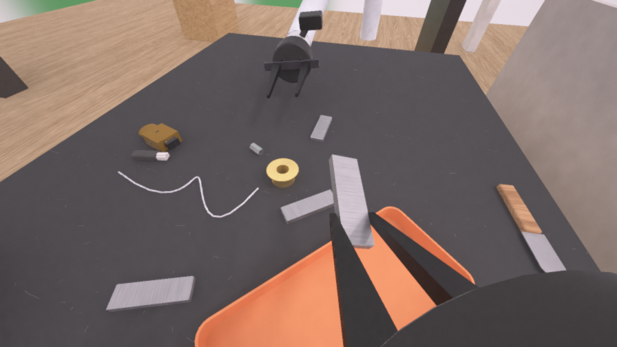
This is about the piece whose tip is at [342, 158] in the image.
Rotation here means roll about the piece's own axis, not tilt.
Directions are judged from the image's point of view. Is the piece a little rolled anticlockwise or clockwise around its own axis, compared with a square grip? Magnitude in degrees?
16° clockwise
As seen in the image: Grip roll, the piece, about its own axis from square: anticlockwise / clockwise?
clockwise
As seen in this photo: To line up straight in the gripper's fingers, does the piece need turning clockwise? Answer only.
no
